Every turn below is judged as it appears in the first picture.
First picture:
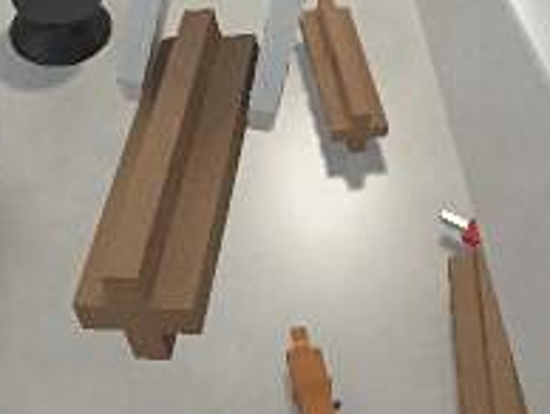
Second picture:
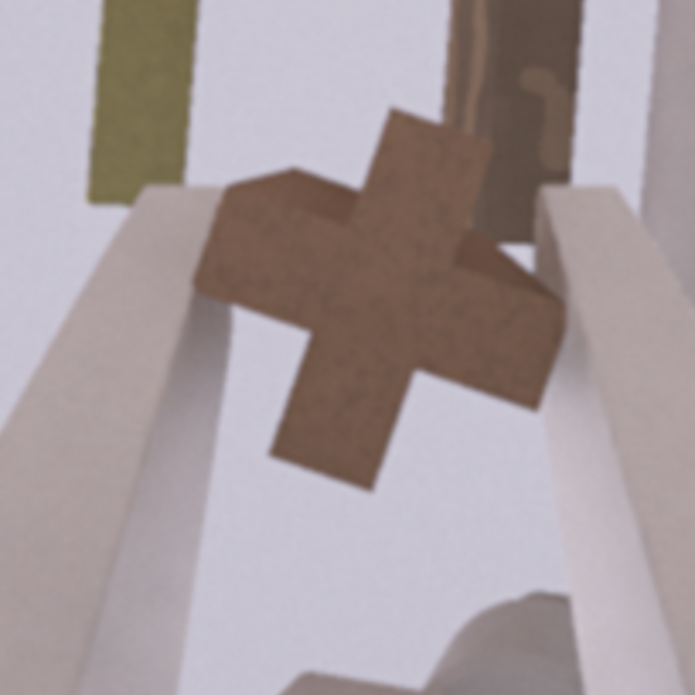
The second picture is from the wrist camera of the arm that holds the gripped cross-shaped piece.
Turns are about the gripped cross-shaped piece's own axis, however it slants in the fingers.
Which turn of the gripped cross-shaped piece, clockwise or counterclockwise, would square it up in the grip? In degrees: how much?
Clockwise, 19°
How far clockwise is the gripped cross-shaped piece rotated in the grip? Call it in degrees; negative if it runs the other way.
-19
